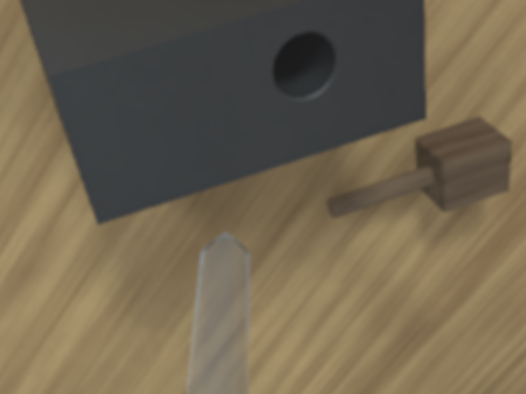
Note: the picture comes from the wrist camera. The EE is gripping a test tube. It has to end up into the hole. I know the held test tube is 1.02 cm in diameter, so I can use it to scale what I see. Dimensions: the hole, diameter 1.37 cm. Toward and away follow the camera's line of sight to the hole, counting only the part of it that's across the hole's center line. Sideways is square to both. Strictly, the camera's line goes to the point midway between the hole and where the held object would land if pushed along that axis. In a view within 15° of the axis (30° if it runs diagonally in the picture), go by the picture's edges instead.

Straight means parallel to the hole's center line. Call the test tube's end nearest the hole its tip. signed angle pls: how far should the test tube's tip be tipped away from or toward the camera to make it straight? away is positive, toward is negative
-13.6°
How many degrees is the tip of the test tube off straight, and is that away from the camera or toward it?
13.6°, away from the camera
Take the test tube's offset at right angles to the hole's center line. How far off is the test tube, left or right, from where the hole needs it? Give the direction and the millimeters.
34.2 mm left
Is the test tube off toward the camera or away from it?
away
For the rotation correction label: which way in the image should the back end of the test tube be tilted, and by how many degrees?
Right, 14.1°
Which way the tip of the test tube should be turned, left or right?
It should be turned to the left.
